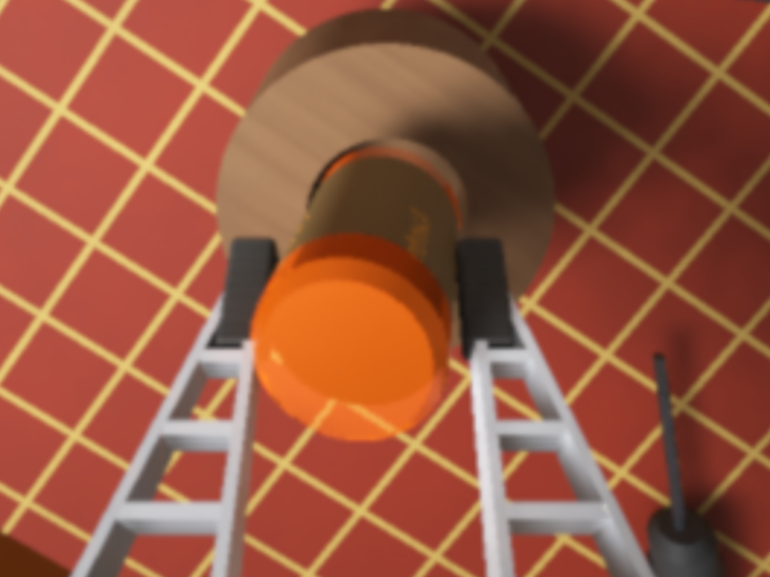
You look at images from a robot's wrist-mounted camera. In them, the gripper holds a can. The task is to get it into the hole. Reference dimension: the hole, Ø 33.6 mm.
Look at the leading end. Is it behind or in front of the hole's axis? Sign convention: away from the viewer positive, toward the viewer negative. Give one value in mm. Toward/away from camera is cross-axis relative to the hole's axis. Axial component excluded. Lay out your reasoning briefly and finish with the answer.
Leading end at (387, 210), hole at (387, 215)
Gap along the axis ≈ 11.2 mm
Pushed straight in, it lands at (386, 184)
Its miss has a component of 30.7 px toward the viewer
Scale that way ≈ 4.56 px/mm
Offset = 30.7 / 4.56 = 6.7 mm
Final answer: -6.7

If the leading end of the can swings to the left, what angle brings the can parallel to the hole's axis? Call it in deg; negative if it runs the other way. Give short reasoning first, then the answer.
Leading end at (387, 210)
30 mm back along its center line: (361, 304)
If it were straight, that would be at (391, 305)
The difference has a component of 29.7 px to the left
At about 6.79 px/mm, that's 29.7 / 6.79 = 4.4 mm
Its back end leans asin(4.4 / 30) = 8° that way, so its leading end points to the right
Final answer: 8

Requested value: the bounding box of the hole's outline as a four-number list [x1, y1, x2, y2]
[306, 138, 468, 289]

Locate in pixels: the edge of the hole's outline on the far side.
(389, 289)

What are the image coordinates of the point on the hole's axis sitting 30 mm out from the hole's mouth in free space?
(390, 302)

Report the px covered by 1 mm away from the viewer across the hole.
4.5

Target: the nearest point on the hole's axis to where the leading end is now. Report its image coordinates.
(388, 243)

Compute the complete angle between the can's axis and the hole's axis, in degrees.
8
